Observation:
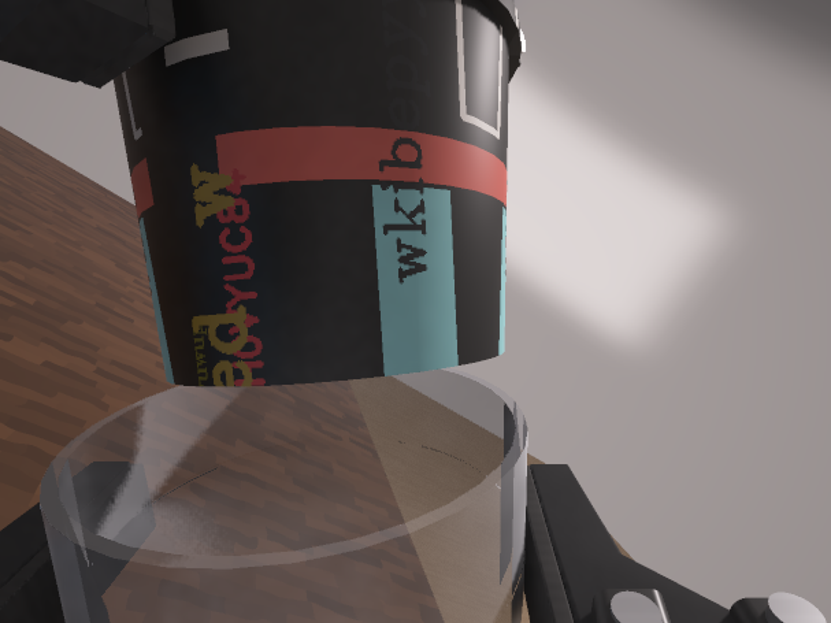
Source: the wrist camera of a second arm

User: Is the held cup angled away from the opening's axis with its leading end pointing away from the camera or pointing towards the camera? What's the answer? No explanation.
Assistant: towards
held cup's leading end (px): (345, 360)
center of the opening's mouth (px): (310, 419)
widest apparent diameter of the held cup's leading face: 337 px
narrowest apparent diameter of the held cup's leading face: 30 px
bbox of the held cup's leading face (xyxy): [167, 344, 503, 387]
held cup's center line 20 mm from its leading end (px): (334, 204)
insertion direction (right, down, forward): [0.02, 0.98, 0.22]
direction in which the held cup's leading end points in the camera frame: [0.07, 1.00, 0.03]
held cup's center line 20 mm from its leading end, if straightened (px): (335, 200)
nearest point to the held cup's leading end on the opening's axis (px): (305, 361)
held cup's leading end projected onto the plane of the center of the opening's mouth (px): (349, 417)
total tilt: 11 degrees
